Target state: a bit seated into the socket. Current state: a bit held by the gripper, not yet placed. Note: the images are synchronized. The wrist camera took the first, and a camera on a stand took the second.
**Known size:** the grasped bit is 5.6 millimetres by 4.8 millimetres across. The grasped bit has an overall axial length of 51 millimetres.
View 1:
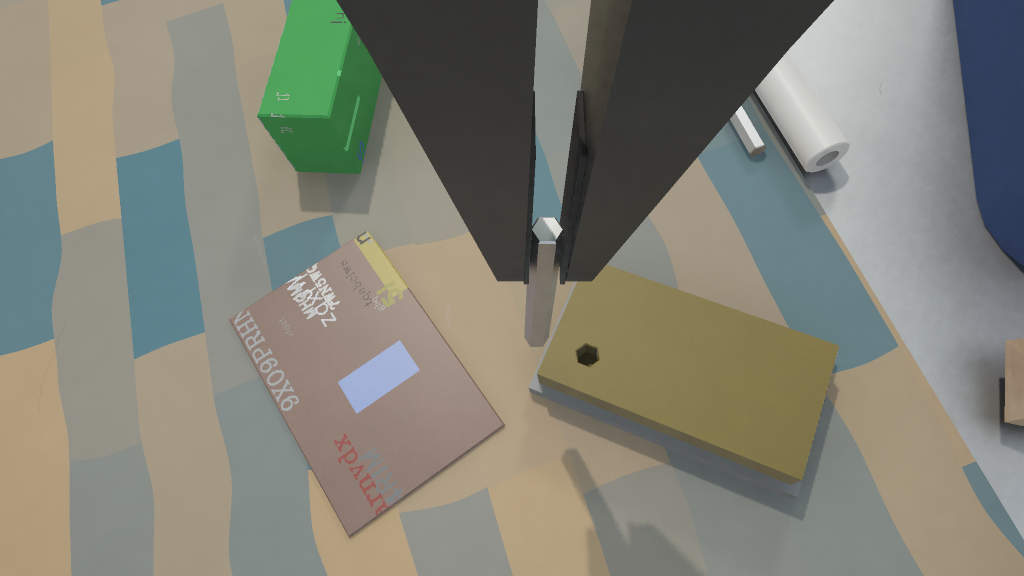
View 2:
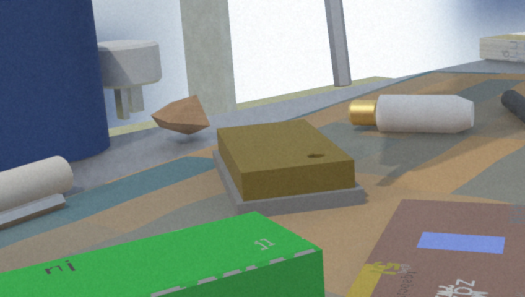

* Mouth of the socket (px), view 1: (587, 355)
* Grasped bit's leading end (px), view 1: (536, 337)
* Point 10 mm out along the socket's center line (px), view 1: (587, 343)
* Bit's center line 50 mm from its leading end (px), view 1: (546, 232)
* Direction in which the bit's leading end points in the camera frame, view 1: [0.00, 0.40, 0.92]
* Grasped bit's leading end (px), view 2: (343, 85)
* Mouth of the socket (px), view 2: (316, 155)
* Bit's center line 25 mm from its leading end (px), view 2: (333, 2)
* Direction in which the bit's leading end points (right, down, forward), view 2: [0.13, 0.98, 0.17]
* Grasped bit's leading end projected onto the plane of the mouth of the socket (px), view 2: (346, 160)
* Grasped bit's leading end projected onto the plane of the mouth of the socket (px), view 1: (542, 366)
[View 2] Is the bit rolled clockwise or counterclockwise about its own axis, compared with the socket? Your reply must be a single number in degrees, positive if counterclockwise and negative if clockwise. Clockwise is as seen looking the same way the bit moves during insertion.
+24
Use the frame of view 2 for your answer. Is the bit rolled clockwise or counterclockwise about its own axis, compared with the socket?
Counterclockwise
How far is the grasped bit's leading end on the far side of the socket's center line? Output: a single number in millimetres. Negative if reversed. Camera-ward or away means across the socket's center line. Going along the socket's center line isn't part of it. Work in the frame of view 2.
-7.6
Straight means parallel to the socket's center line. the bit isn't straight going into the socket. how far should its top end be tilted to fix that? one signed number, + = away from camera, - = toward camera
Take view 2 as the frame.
-4°
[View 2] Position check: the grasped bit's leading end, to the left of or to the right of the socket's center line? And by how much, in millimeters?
Right, 9.5 mm
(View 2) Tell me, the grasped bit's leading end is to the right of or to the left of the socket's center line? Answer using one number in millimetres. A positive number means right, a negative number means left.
+9.5
